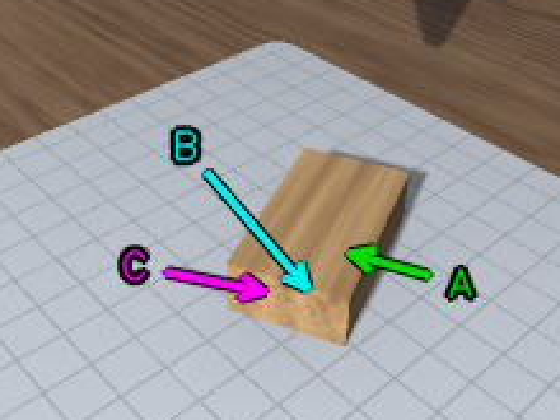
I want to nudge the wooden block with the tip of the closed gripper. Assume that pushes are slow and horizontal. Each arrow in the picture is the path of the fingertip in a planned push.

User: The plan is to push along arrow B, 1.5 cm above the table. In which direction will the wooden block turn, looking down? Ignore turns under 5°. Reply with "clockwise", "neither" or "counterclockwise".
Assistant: counterclockwise
